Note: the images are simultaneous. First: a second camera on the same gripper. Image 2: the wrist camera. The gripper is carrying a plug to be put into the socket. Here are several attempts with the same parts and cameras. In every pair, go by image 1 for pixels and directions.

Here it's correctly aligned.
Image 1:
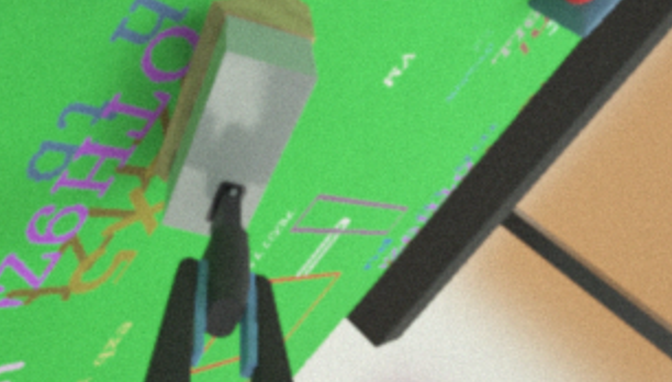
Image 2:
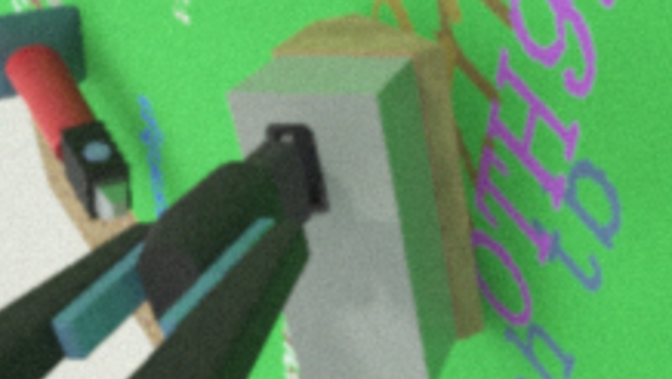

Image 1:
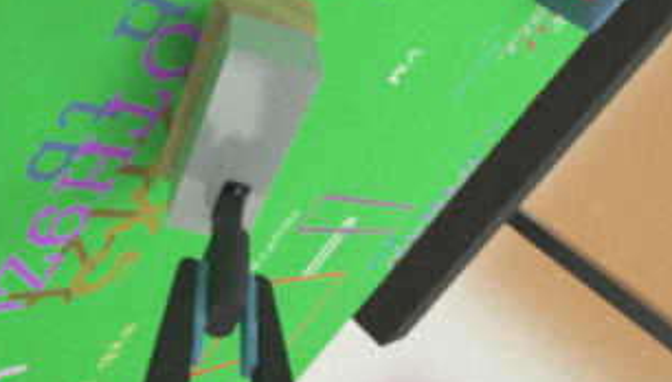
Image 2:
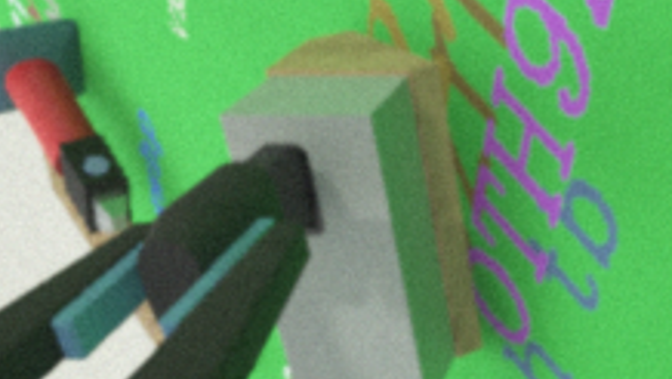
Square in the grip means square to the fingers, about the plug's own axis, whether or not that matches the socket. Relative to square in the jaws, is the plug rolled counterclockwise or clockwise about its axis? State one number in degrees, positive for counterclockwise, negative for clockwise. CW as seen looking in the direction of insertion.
0
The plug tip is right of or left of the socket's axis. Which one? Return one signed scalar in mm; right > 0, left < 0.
-0.7
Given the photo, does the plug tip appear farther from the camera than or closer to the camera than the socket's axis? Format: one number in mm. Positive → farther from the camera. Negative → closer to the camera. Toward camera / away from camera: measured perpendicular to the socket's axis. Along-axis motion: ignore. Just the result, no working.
1.7
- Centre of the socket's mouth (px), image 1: (230, 204)
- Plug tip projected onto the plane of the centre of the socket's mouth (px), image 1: (227, 209)
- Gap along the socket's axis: 0.7 mm

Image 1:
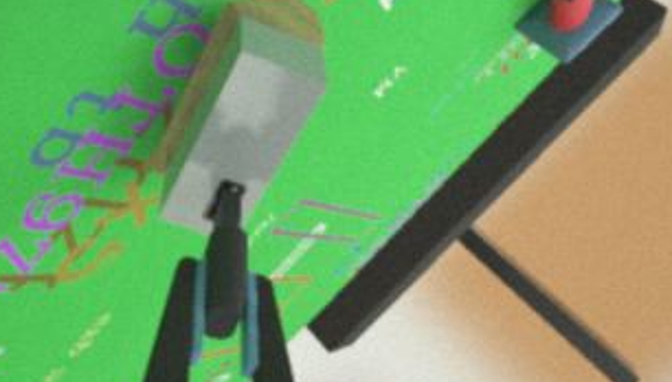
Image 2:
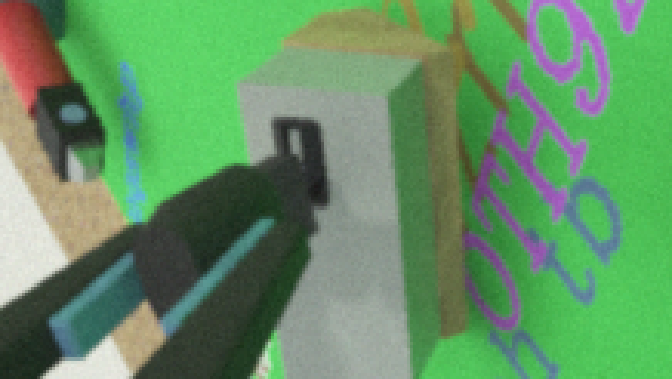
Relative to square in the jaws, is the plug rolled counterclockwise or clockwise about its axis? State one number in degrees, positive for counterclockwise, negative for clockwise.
6
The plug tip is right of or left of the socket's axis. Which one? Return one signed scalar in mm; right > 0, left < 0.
0.8
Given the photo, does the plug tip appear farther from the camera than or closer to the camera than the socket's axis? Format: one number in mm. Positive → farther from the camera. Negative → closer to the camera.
-2.8
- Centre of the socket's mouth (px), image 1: (224, 202)
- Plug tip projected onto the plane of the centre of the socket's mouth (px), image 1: (227, 194)
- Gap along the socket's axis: 4.4 mm

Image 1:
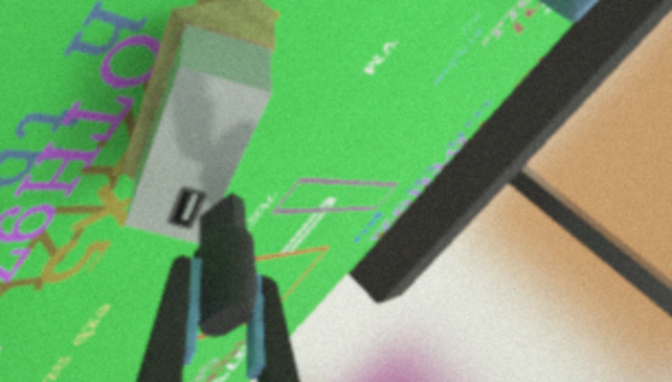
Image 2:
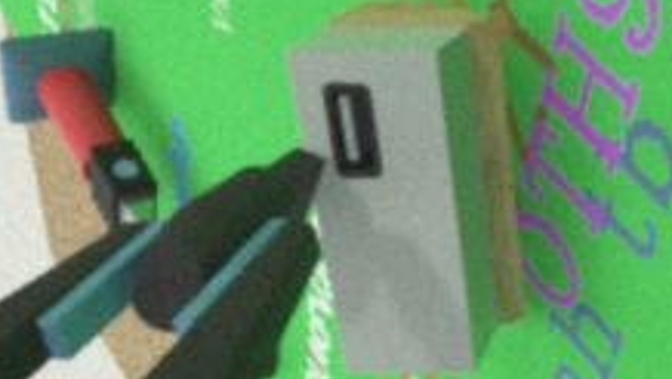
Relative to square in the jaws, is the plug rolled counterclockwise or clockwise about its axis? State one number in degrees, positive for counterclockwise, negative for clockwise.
-26
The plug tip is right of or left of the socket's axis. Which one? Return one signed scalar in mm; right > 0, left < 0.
8.6
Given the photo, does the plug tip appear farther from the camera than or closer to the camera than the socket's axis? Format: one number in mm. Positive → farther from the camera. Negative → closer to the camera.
-5.3
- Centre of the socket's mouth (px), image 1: (186, 208)
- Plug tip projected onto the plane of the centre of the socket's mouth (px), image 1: (222, 196)
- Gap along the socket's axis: 4.0 mm

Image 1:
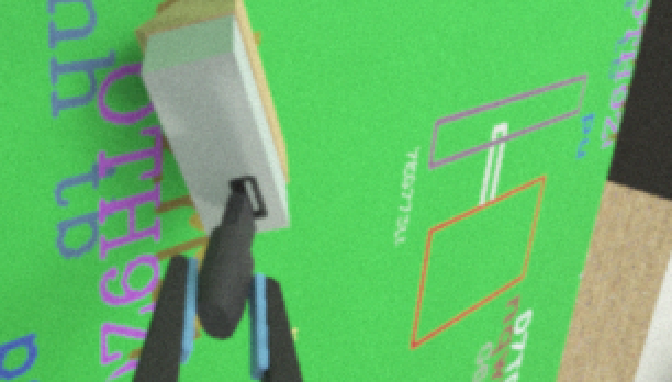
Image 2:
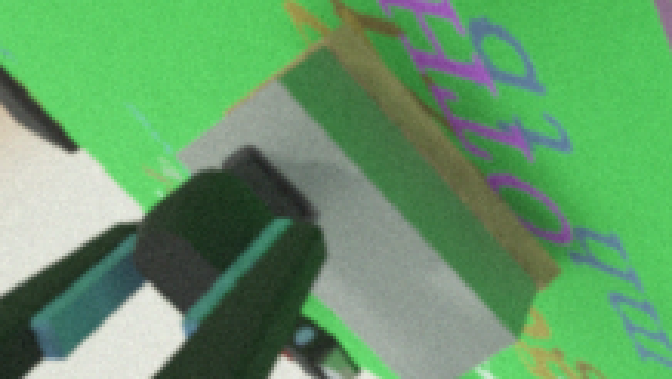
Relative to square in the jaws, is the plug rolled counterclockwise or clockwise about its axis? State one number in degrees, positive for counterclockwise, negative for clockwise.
32
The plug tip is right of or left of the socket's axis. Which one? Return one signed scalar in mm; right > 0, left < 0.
-1.4
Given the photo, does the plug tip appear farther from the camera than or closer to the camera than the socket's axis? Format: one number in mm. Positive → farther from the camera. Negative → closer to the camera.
0.6
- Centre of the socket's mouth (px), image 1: (248, 198)
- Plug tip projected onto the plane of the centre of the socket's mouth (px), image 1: (242, 200)
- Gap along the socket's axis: 3.6 mm

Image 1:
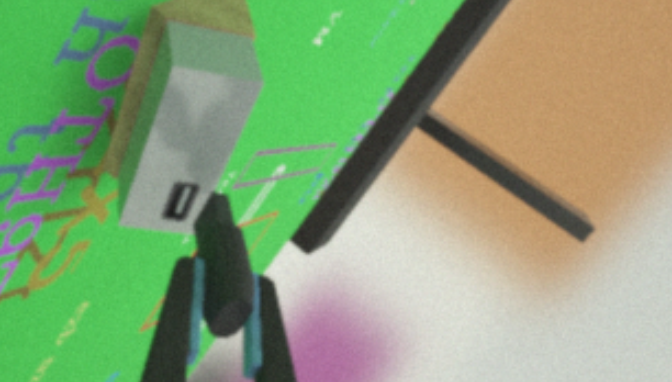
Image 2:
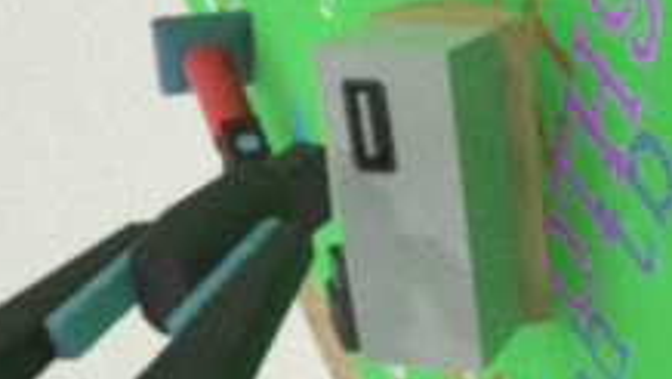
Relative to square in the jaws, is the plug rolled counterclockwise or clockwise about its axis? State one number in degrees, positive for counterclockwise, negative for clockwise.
-6
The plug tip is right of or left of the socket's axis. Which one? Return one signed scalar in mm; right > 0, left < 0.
7.2
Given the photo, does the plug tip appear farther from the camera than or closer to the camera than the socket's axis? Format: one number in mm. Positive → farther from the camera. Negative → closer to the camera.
-3.8
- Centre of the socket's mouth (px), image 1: (180, 202)
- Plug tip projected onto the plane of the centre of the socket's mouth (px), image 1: (207, 188)
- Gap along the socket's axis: 7.0 mm
